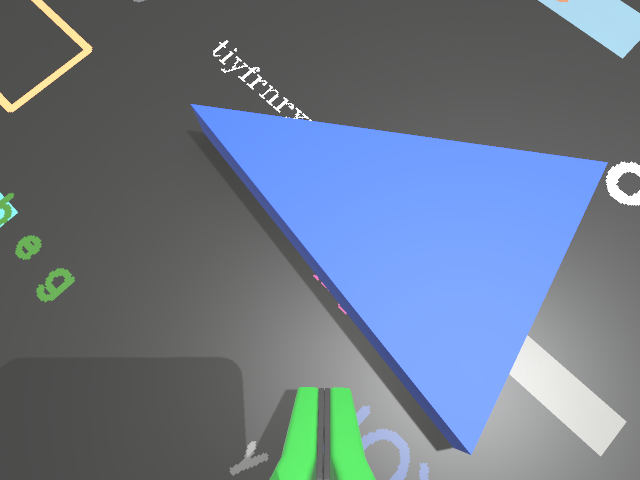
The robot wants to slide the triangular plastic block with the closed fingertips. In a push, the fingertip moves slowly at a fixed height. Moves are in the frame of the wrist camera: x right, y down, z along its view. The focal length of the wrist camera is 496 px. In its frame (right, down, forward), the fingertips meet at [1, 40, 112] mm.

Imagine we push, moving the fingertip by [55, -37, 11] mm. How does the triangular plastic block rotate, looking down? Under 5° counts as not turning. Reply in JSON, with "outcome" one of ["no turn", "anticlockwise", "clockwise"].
{"outcome": "anticlockwise"}

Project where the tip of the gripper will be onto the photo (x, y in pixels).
[546, 254]
